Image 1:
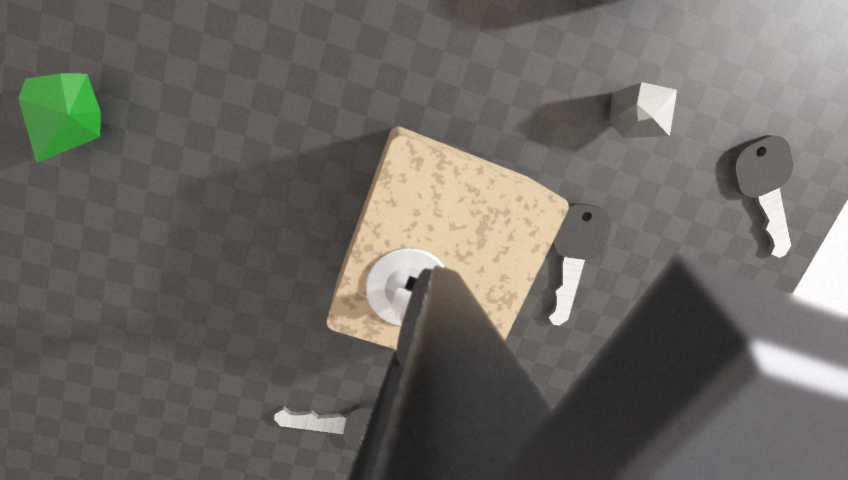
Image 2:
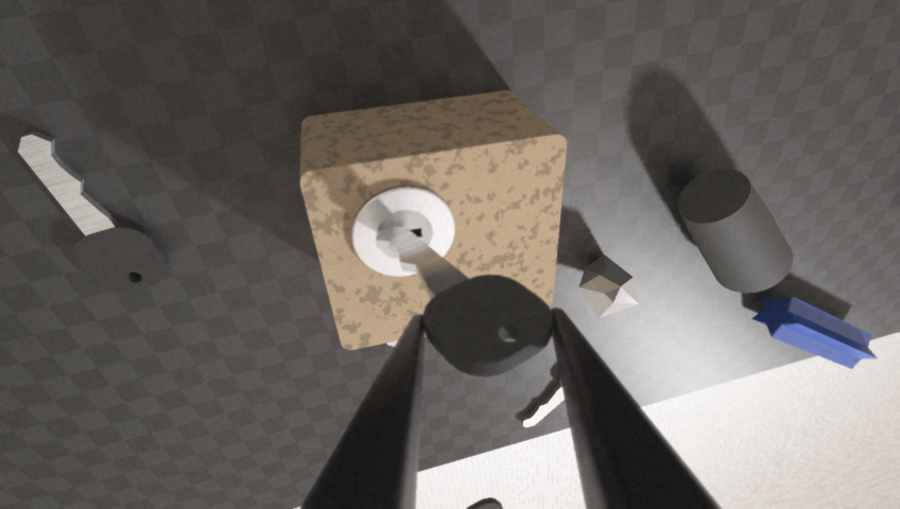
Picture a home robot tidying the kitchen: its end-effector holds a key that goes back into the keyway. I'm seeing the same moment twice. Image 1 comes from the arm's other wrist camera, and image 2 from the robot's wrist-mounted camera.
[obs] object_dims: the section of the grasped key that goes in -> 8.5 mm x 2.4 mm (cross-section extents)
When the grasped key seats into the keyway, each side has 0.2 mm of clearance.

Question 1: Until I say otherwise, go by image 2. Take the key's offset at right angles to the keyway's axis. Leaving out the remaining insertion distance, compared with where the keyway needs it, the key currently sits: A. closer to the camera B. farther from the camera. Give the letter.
A
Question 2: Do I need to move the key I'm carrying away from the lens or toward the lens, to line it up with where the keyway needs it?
I need to move it away from the lens.
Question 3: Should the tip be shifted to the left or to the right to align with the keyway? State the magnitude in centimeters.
Right, 0.45 cm
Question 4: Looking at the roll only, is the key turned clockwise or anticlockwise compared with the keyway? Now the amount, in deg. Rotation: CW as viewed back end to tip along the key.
Anticlockwise, 1.1°
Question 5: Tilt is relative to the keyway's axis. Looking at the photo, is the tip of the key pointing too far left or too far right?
It's pointing too far left.
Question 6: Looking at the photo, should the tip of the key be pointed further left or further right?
It should be pointed further right.
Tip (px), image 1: x=396, y=301
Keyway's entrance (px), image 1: x=408, y=289
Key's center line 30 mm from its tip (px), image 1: x=412, y=311
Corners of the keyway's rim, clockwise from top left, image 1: x=409, y=275, x=417, y=278, x=407, y=302, x=399, y=300
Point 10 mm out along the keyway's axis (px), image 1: x=409, y=303
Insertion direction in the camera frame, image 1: [-0.08, -0.30, 0.95]
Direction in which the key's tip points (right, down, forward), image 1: [-0.19, 0.04, 0.98]
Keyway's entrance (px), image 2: x=404, y=235
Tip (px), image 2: x=385, y=232
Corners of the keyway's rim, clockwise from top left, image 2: x=386, y=233, x=421, y=227, x=422, y=236, x=387, y=242
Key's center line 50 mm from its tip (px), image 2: x=520, y=349
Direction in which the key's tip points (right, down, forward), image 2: [-0.57, -0.44, 0.69]
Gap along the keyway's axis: 0.06 cm
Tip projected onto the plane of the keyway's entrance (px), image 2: x=384, y=231
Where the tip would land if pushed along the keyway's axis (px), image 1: x=396, y=300
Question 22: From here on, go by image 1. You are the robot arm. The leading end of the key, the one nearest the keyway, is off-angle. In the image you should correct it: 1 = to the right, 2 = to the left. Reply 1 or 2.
1
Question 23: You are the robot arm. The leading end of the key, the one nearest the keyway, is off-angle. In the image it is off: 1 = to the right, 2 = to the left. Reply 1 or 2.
2
